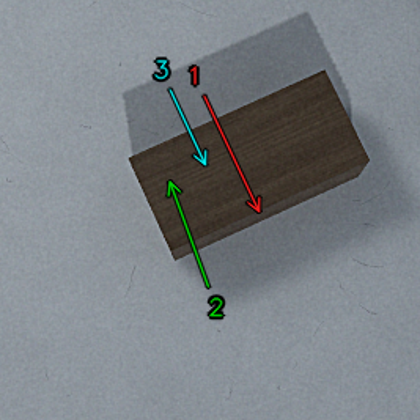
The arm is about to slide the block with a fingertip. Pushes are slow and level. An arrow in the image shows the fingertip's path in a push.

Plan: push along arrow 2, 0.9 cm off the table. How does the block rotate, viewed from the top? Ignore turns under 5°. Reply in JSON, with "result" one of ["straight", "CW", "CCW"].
{"result": "CW"}
